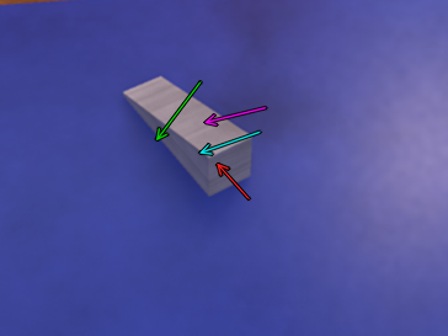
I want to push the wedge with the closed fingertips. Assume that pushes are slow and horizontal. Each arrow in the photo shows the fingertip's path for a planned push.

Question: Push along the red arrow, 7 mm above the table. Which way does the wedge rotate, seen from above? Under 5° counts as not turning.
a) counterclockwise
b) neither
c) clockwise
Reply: b
